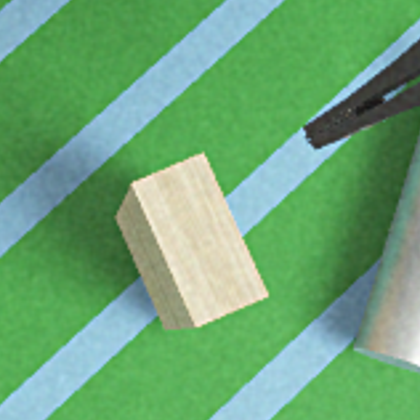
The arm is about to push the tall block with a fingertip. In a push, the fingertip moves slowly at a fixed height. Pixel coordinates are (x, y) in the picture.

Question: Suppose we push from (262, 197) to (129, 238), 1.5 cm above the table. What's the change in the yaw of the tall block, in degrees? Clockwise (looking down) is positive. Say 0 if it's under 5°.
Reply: -53
